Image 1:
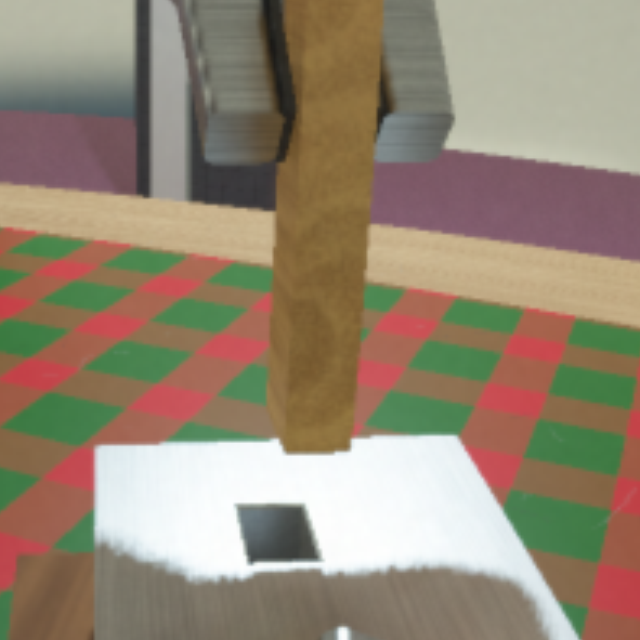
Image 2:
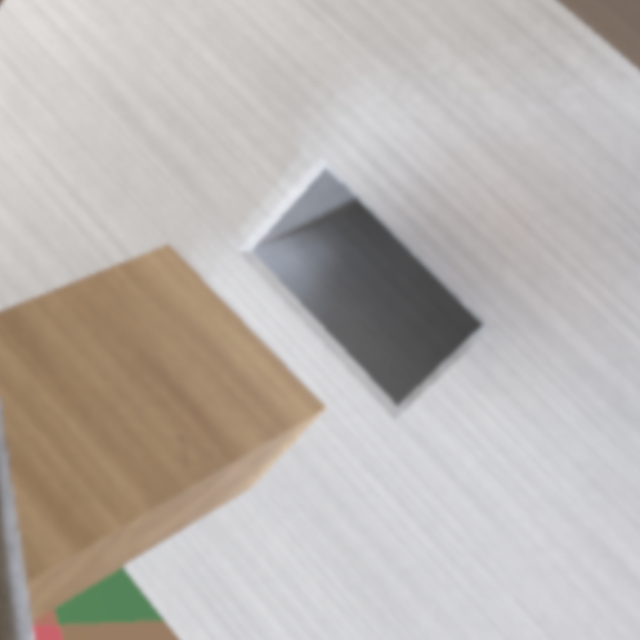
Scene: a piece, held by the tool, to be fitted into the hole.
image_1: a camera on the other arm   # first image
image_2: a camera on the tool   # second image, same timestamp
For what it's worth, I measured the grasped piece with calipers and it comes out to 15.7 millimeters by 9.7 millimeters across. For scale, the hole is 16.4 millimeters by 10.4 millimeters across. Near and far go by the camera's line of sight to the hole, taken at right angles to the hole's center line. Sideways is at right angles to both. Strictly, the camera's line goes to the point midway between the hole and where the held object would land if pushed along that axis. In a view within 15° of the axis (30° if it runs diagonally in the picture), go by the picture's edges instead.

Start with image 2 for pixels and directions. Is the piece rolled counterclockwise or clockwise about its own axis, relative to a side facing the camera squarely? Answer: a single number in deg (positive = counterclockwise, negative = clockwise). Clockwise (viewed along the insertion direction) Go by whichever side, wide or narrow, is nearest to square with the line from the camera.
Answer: 17

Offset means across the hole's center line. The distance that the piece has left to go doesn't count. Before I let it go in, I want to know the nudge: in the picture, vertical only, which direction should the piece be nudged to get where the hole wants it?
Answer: Up

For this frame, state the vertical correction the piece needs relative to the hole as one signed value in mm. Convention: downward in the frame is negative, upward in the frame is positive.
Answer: +0.8 mm

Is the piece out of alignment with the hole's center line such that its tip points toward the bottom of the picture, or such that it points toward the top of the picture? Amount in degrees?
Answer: Up, 1°

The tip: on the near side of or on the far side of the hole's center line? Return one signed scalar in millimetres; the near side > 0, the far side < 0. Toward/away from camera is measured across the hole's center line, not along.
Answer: -3.5

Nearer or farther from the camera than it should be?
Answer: farther
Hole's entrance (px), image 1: (277, 531)
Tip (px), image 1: (306, 432)
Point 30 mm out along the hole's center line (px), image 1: (285, 350)
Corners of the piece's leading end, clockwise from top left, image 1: (270, 413), (324, 411), (345, 453), (287, 455)
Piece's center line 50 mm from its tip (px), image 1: (327, 89)
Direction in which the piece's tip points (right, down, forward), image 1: [-0.03, 0.92, 0.40]
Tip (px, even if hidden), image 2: (213, 362)
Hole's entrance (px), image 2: (357, 287)
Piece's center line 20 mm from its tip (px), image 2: (55, 441)
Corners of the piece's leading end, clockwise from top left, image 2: (175, 253), (319, 403), (253, 473), (118, 325)
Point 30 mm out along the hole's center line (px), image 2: (145, 378)
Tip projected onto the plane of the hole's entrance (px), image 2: (326, 312)
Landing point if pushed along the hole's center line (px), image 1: (301, 531)

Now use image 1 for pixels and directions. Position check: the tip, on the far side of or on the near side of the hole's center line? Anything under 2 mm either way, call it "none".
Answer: none
